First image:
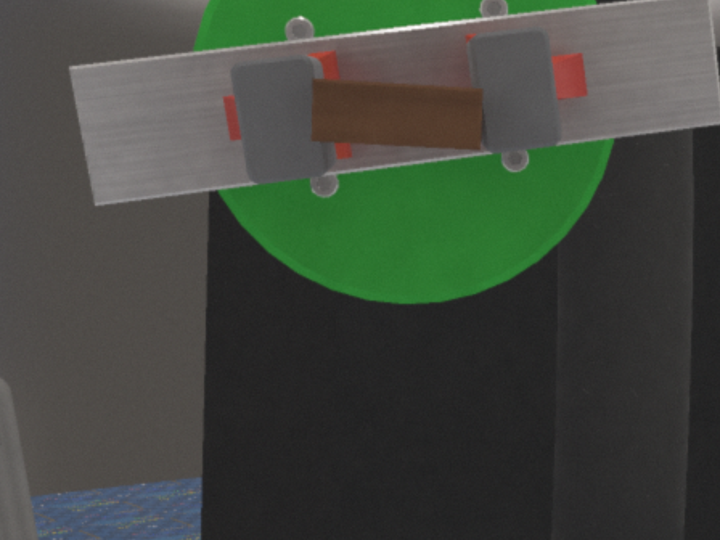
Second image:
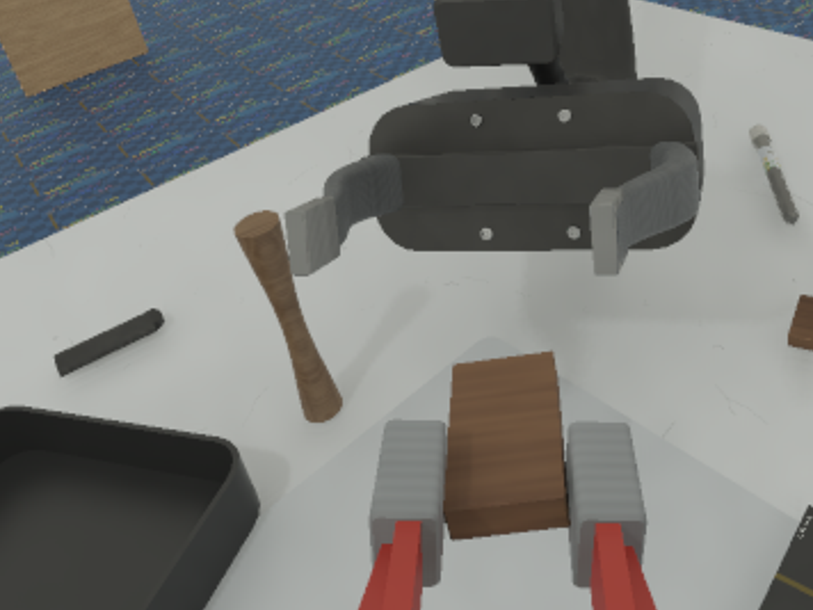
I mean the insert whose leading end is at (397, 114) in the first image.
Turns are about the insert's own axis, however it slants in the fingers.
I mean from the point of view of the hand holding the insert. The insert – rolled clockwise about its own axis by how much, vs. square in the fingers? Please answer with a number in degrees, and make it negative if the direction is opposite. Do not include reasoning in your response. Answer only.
-10

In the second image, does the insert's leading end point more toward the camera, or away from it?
Away

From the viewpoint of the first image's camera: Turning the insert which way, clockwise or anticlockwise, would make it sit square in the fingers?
Anticlockwise
